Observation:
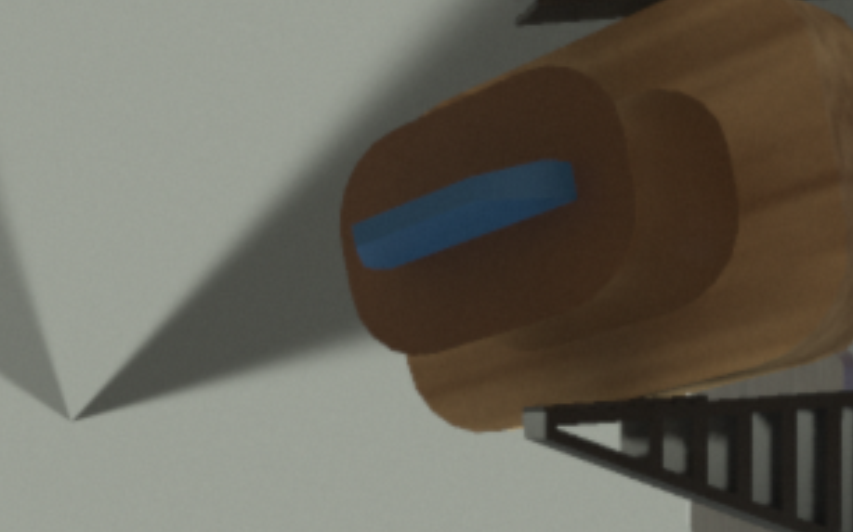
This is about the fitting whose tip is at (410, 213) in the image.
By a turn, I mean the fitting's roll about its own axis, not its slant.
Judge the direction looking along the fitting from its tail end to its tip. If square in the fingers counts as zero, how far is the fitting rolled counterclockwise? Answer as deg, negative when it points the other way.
-10
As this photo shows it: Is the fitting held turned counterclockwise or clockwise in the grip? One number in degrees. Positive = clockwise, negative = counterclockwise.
-10
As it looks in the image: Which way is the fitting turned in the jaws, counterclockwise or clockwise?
counterclockwise
